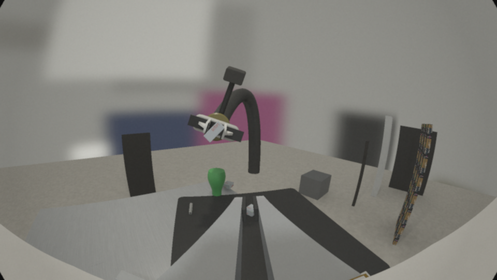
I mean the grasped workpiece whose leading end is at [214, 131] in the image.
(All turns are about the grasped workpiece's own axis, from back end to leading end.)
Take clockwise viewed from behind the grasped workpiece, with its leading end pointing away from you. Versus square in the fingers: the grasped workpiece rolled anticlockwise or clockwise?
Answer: anticlockwise
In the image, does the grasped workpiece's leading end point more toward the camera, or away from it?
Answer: toward
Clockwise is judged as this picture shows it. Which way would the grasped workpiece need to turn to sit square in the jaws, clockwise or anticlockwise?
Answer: anticlockwise
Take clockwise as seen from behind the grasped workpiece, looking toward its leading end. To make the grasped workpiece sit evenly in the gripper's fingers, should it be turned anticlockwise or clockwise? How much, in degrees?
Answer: clockwise, 27°
